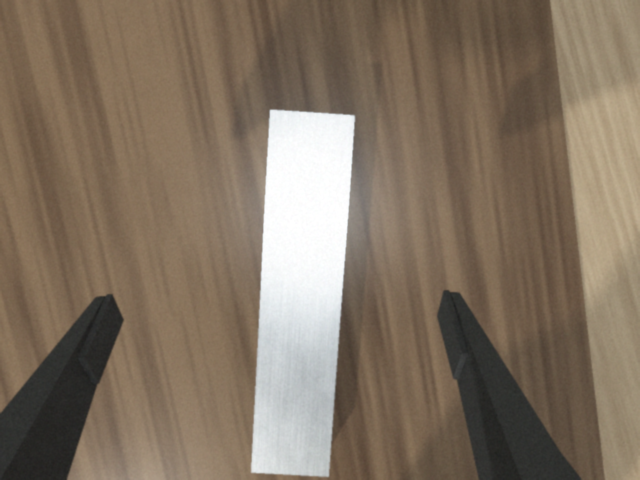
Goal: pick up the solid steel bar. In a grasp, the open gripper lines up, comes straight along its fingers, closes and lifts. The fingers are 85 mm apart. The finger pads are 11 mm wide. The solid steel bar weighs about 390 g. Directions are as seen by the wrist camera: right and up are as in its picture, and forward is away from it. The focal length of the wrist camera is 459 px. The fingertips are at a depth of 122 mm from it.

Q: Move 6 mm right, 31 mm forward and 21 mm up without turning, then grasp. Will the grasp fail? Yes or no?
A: No

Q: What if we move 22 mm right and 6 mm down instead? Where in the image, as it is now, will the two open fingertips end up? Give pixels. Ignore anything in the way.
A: (202, 329) and (522, 325)

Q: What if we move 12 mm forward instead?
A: (137, 300) and (428, 297)

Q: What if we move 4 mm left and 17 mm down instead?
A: (103, 369) and (424, 365)

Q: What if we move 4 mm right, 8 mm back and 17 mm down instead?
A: (122, 381) and (465, 377)
